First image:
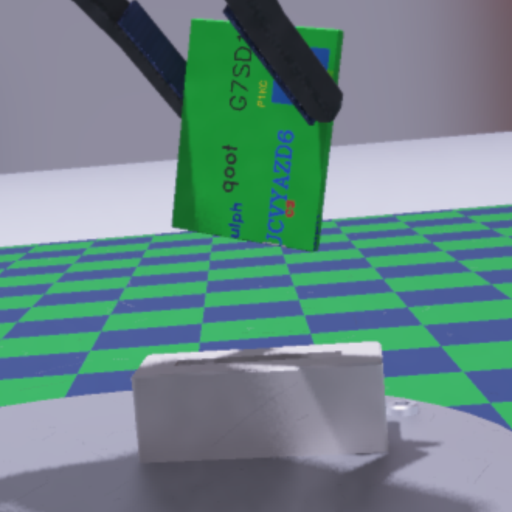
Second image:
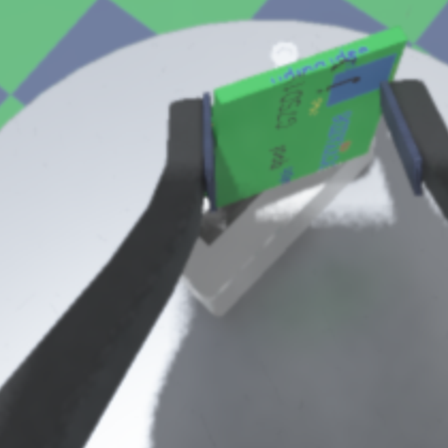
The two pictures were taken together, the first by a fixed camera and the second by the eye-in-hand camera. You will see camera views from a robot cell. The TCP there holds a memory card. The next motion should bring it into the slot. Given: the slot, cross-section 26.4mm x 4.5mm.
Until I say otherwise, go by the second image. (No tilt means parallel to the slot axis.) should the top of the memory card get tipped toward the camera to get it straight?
yes
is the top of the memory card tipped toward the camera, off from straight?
no
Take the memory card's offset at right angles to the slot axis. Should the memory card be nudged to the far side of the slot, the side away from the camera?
Yes
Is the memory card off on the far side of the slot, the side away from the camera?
No
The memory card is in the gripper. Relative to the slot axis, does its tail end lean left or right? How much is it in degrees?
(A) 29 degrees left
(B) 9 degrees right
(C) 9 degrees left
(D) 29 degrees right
B
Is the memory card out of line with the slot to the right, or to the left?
right
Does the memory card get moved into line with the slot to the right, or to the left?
left
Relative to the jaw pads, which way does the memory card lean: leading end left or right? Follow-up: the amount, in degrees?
Left, 6 degrees
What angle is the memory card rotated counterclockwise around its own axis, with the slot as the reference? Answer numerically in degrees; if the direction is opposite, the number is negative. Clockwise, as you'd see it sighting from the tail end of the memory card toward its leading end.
-22
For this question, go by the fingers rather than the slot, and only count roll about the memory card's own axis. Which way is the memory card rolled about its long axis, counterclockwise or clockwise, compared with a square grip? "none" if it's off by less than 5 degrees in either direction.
Counterclockwise
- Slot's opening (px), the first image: (258, 358)
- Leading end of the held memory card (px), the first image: (242, 239)
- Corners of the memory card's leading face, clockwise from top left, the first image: (170, 228), (177, 227), (318, 251), (312, 252)
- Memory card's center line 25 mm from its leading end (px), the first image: (260, 72)
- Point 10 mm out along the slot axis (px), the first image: (253, 295)
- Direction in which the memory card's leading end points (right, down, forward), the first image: [-0.09, 0.98, 0.16]
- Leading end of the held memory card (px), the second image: (287, 175)
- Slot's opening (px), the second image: (257, 178)
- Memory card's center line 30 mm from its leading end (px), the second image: (310, 71)
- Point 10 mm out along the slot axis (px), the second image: (252, 159)
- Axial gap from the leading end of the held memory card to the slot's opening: 19.9 mm
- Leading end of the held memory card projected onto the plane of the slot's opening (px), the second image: (292, 212)
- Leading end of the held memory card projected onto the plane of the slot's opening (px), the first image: (253, 368)
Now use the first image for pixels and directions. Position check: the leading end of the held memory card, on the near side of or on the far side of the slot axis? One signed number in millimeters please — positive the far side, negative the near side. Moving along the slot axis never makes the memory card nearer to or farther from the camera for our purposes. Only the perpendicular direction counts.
-7.8
